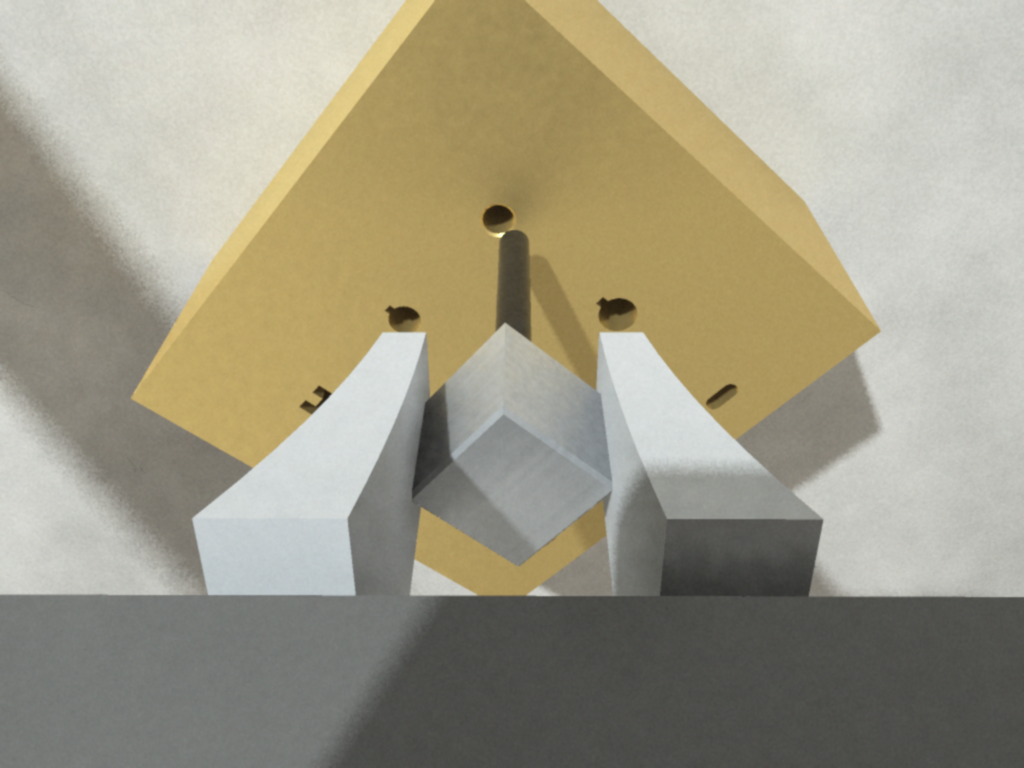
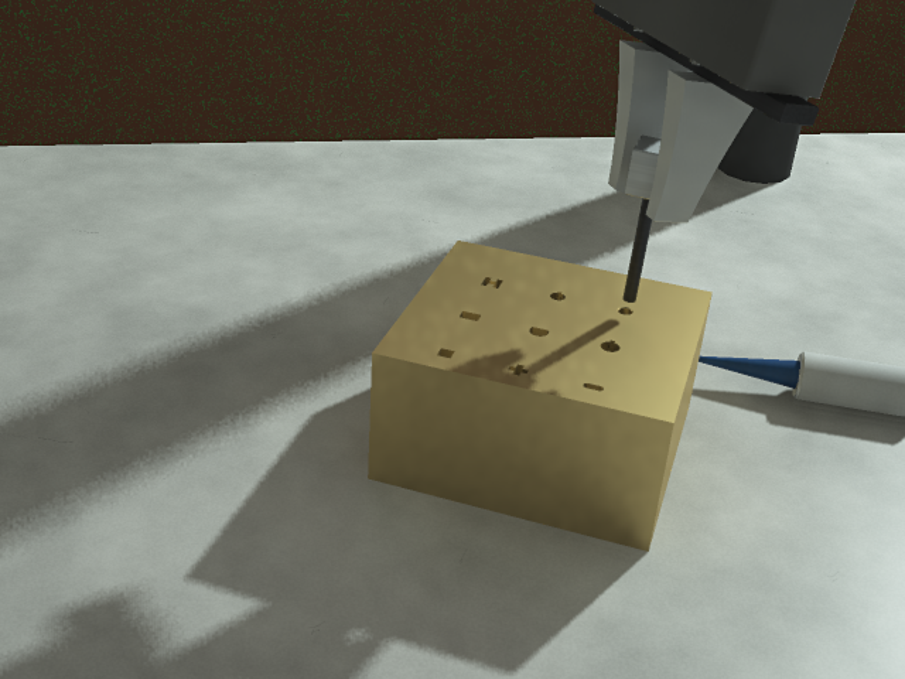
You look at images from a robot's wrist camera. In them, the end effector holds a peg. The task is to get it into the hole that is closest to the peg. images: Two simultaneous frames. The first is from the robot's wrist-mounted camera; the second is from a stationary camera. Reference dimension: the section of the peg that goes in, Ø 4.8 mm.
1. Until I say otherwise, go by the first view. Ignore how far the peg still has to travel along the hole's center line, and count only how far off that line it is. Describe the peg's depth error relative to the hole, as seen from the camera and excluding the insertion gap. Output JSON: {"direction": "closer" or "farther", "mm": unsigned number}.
{"direction": "farther", "mm": 1}
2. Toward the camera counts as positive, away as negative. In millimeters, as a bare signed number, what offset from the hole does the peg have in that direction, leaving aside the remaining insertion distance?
-1
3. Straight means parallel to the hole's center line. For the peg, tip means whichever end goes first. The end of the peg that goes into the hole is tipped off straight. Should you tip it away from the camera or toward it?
toward
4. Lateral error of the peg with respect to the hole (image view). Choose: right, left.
Right
